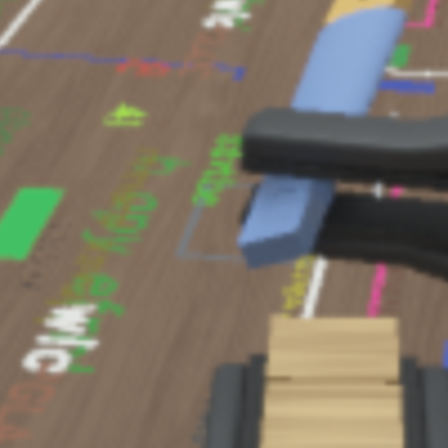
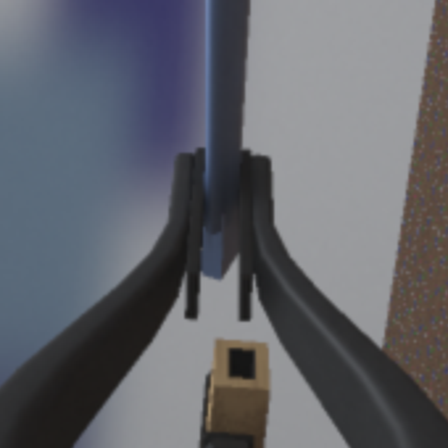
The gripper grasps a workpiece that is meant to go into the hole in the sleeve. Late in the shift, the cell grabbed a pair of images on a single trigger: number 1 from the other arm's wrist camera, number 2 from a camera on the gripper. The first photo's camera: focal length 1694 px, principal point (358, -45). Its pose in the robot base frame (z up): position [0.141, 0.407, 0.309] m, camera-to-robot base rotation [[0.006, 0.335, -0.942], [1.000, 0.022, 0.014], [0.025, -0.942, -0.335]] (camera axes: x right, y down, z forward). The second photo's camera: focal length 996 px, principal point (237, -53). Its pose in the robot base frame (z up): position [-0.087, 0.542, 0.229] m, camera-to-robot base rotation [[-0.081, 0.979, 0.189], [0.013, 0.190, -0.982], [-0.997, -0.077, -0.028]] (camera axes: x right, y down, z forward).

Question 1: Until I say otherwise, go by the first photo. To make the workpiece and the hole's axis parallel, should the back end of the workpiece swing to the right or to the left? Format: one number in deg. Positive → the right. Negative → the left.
-10

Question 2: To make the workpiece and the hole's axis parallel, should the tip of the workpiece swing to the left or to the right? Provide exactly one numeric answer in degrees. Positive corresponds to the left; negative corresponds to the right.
-10

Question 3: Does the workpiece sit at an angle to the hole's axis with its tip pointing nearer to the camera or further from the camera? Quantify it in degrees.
further, 4 degrees

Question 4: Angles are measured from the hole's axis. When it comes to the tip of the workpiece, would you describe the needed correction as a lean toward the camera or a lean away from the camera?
Toward

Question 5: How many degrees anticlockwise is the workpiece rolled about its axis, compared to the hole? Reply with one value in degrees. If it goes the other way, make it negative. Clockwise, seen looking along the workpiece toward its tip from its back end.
-22

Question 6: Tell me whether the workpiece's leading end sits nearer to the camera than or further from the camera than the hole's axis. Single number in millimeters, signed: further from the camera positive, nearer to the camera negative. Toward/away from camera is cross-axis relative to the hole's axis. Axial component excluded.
-4.2

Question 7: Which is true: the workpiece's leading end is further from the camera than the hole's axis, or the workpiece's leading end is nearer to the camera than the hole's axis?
nearer

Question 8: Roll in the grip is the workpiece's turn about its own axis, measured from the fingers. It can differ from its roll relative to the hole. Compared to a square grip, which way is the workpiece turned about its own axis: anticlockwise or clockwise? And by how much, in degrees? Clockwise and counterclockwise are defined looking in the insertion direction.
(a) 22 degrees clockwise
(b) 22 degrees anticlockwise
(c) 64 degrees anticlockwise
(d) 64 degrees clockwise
a
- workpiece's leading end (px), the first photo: (272, 250)
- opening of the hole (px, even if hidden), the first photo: (333, 355)
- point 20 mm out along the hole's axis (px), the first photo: (335, 251)
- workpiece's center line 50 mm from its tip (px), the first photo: (356, 42)
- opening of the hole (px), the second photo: (241, 363)
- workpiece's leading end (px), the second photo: (220, 265)
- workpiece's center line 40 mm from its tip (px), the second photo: (227, 31)
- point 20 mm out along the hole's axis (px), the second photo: (254, 240)
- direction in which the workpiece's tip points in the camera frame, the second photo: [-0.03, 0.93, 0.36]
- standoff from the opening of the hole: 12.1 mm
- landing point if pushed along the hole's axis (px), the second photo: (213, 336)
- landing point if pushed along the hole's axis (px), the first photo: (266, 314)

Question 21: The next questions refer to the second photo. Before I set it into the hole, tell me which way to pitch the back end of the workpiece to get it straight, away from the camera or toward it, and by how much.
Away from the camera by 10°

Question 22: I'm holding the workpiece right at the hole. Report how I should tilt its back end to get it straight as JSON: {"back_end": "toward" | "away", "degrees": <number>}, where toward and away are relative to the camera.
{"back_end": "away", "degrees": 10}
